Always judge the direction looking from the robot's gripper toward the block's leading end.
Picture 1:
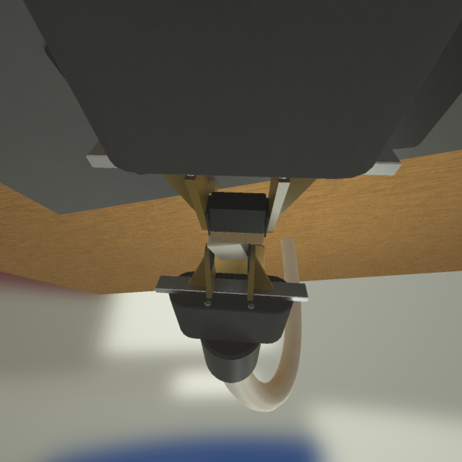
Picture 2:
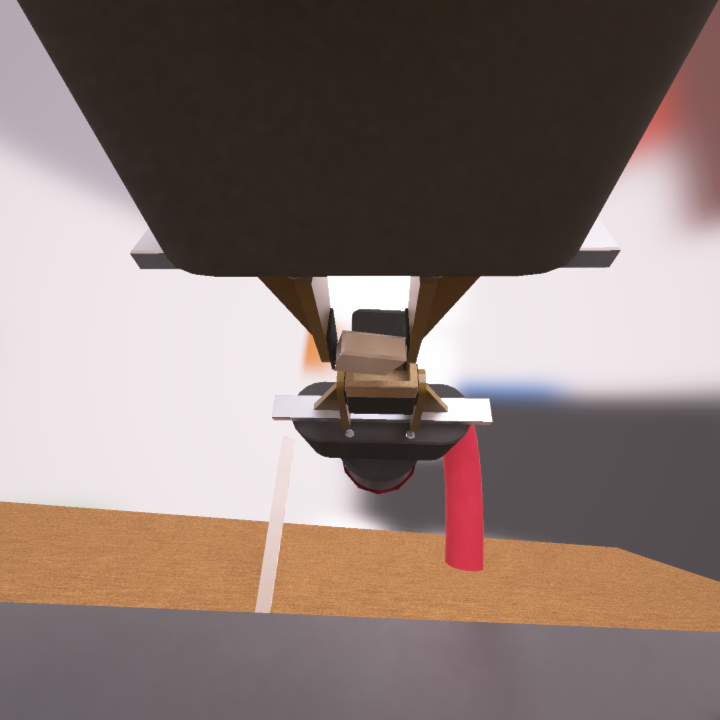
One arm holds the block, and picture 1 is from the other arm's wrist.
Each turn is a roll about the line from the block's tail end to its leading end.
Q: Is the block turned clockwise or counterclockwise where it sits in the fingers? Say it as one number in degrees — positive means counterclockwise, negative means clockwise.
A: -3
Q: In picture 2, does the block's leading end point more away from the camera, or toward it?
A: away
